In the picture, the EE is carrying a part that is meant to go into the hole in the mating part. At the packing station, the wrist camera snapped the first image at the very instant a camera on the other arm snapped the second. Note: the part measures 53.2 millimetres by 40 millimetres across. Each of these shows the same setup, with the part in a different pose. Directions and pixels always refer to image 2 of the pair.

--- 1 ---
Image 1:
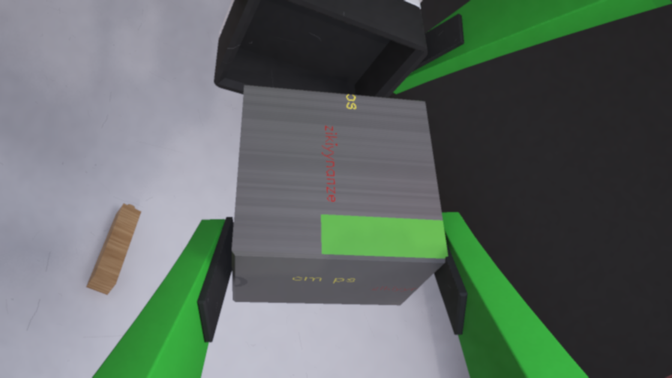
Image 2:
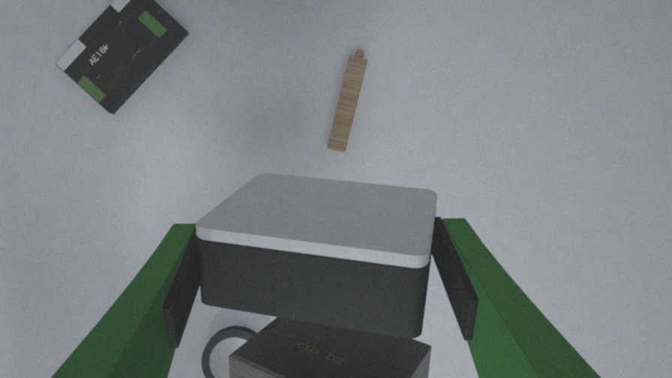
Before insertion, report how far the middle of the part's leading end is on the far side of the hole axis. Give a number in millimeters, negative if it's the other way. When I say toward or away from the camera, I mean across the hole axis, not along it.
-0.6

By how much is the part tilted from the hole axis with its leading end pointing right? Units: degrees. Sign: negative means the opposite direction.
0

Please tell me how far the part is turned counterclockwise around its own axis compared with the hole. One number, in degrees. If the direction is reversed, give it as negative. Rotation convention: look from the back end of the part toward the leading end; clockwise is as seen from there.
+17

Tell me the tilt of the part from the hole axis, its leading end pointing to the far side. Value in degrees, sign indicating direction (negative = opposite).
0
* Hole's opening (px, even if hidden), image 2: [325, 277]

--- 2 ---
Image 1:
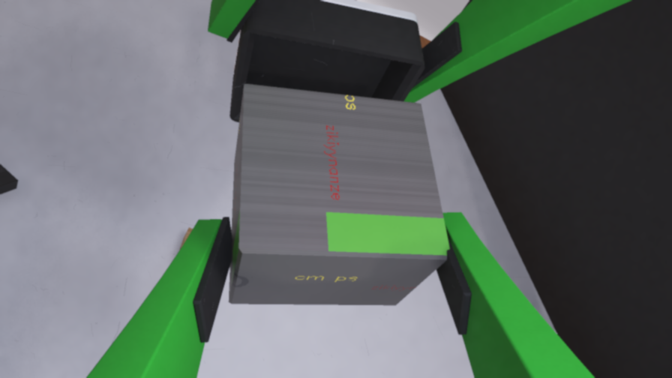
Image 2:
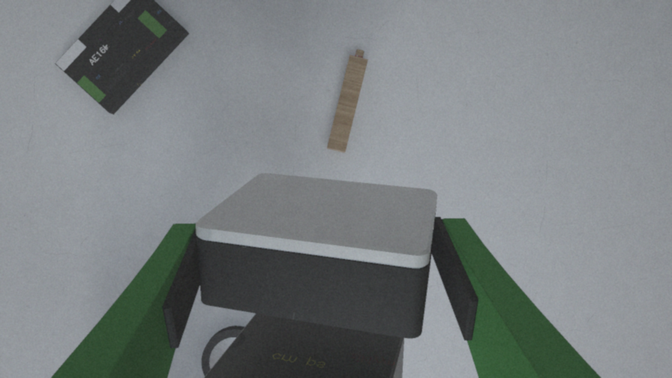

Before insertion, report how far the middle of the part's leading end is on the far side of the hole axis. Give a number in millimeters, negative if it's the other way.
-6.9

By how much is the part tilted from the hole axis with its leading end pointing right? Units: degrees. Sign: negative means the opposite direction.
-1

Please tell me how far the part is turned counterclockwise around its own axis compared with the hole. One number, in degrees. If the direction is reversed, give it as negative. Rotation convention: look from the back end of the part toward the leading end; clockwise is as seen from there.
+2

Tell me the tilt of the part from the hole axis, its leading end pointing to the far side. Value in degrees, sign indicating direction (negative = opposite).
+2
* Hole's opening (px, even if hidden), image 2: [325, 277]

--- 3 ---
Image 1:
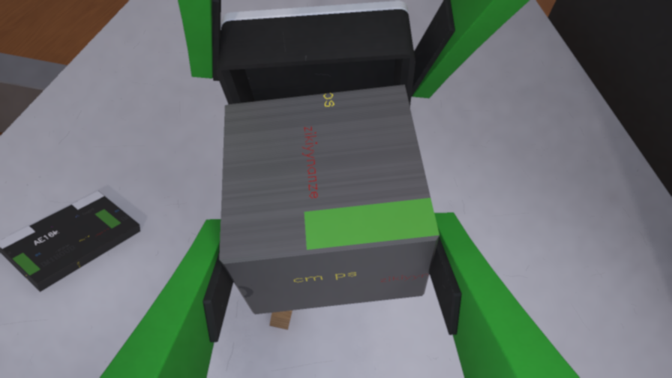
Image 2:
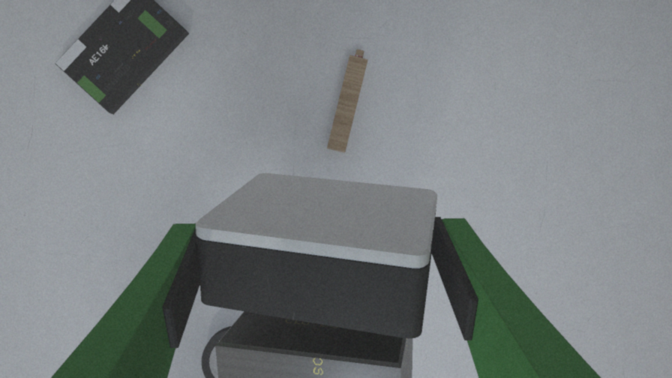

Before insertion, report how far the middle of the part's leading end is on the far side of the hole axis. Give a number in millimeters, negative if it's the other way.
-2.8

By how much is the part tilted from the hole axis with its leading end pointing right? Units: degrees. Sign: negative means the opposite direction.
-3

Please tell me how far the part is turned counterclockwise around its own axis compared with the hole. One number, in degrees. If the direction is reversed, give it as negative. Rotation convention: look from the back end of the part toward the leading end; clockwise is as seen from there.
0

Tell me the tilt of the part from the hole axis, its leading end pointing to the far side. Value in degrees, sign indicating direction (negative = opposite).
+4
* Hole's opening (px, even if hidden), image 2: [325, 277]

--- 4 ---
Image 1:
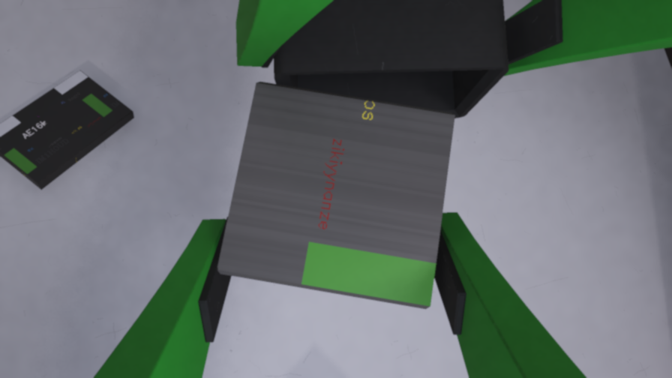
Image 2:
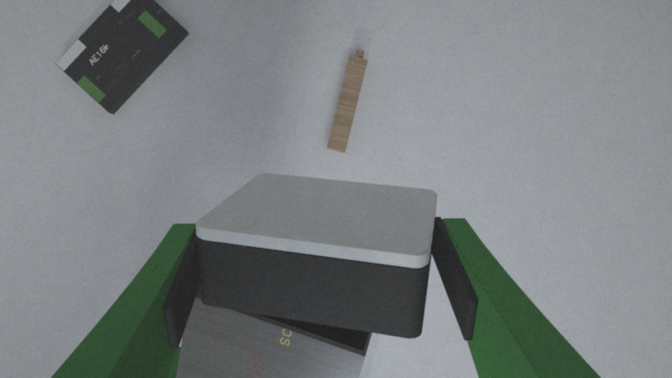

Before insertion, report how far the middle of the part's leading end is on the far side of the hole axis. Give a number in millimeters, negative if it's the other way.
+2.9

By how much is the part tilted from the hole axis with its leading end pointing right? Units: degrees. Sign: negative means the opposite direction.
+12

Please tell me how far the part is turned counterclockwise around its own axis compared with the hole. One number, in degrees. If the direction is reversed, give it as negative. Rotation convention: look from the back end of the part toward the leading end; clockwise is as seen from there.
0

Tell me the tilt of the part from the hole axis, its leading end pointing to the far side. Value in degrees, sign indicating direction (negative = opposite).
0
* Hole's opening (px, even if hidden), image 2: [325, 277]

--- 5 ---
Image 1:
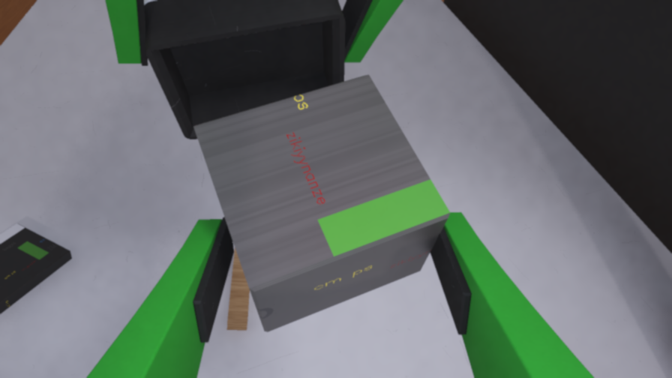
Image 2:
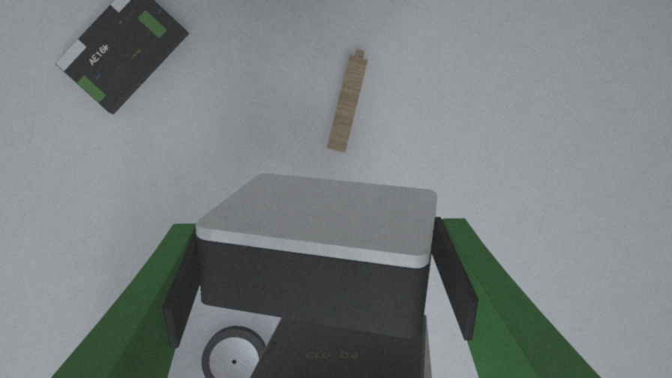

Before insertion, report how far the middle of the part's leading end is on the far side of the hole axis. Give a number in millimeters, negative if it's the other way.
-1.3

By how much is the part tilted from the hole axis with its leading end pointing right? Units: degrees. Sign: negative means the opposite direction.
-9

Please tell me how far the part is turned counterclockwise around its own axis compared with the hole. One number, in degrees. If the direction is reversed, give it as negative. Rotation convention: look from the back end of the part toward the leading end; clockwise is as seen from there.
-2

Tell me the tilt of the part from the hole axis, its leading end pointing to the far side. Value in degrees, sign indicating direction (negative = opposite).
+2
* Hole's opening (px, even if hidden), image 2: [325, 277]
